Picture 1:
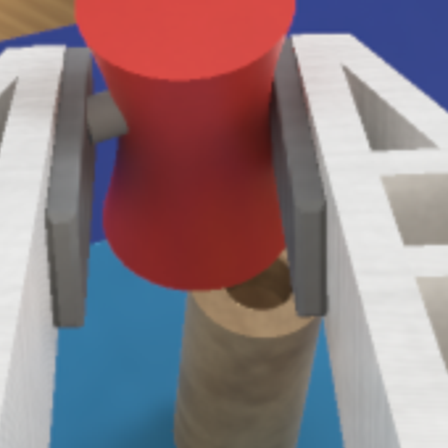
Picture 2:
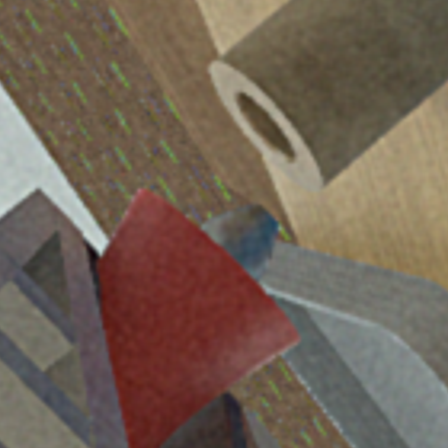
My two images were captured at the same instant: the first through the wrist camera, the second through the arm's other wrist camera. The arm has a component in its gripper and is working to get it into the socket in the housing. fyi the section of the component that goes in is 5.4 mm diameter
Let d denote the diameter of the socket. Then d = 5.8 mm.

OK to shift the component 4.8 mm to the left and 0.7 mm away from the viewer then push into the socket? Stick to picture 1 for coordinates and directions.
No. That move goes the wrong way. Tilt the component's rear end 6° to the right, pivoting on its leading end. Move the component 4.8 mm to the right and 0.7 mm away from the viewer. Then guide it straight in.
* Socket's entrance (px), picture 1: (258, 278)
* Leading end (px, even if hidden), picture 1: (201, 250)
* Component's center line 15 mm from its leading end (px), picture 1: (193, 123)
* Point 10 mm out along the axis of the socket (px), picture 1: (270, 199)
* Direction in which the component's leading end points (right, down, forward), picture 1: [0.05, 0.75, 0.66]
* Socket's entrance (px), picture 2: (265, 127)
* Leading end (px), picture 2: (267, 214)
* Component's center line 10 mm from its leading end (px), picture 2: (166, 320)
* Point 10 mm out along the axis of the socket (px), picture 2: (153, 221)
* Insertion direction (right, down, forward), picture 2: [0.76, -0.63, 0.16]
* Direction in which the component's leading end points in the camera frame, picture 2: [0.69, -0.71, 0.13]
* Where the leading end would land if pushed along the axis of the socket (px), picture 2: (304, 182)
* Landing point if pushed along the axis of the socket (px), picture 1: (198, 276)
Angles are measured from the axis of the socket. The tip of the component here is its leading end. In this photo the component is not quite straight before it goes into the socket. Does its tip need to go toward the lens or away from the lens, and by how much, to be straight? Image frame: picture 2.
Away from the lens, 2°
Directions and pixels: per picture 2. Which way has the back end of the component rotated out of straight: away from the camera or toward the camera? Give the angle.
Away from the camera, 2°
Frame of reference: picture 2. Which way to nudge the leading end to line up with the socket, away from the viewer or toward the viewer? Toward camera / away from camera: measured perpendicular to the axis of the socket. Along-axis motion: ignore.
Toward
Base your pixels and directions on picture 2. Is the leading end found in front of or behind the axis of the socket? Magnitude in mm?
Behind, 1.6 mm
